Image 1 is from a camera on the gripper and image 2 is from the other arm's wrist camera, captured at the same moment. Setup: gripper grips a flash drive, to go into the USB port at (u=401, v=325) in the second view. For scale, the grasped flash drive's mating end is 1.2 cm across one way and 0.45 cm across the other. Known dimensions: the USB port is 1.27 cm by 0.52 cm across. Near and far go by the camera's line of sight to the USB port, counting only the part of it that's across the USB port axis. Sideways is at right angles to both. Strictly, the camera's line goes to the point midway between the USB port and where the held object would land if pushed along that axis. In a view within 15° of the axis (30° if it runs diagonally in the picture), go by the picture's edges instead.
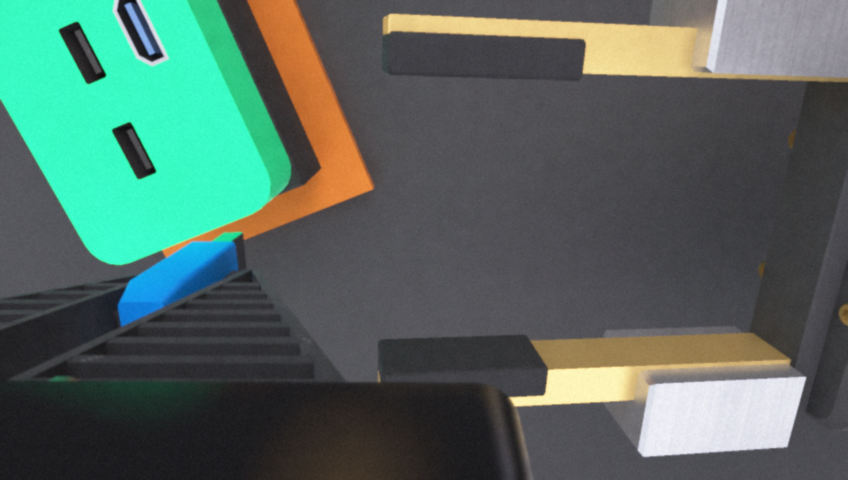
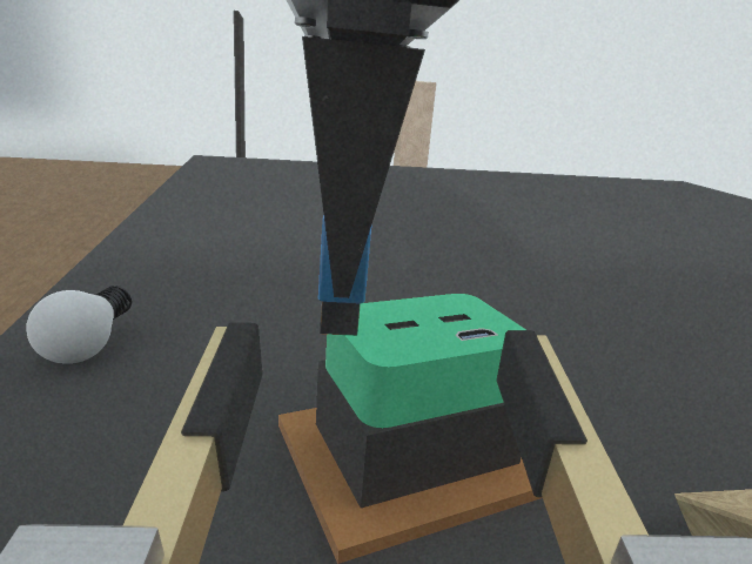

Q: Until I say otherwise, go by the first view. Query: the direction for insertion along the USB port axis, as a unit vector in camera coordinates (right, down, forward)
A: [-0.01, -0.27, 0.96]
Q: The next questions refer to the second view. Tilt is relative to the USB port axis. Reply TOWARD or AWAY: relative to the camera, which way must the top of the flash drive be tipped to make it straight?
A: TOWARD
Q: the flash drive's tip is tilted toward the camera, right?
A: yes
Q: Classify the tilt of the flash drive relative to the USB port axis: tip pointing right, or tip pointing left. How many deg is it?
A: 0.7 degrees left
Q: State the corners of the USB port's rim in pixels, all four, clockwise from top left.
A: [383, 324], [413, 320], [420, 326], [389, 330]
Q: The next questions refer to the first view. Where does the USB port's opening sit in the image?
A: [134, 151]
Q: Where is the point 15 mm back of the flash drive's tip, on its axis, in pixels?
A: [211, 278]
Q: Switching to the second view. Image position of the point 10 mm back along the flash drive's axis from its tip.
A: [340, 303]
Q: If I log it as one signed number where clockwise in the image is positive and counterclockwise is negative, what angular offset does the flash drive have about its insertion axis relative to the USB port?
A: 20.8°
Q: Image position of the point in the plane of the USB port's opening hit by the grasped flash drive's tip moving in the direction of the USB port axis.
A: [337, 353]
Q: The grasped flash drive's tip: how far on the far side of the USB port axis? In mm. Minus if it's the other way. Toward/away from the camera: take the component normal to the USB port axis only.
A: -25.6
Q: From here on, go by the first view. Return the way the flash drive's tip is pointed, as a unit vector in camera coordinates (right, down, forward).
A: [0.03, -0.26, 0.97]
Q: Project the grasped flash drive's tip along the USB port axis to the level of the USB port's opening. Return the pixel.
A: [245, 247]
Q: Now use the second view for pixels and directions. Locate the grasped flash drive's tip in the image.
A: [338, 332]
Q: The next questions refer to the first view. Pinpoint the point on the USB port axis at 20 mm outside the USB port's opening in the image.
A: [87, 163]
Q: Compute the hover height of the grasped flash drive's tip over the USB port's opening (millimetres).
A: 7.7
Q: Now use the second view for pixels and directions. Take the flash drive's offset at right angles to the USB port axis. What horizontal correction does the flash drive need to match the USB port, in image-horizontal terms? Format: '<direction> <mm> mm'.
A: right 21.4 mm
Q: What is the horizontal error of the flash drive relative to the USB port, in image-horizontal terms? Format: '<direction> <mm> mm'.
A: left 21.4 mm
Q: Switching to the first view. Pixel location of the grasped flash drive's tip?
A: [236, 257]
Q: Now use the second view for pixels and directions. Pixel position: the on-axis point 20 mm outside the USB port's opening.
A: [407, 274]
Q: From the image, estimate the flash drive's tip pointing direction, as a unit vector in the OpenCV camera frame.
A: [-0.09, 0.94, 0.32]
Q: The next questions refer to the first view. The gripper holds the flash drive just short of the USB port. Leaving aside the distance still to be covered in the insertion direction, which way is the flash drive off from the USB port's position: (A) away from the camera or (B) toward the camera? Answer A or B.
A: B
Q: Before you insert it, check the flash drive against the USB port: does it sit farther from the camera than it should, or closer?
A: Closer
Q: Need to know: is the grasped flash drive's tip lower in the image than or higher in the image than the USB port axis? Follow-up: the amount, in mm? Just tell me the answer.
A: 31.8 mm lower
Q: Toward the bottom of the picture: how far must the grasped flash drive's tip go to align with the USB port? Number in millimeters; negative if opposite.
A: -31.8
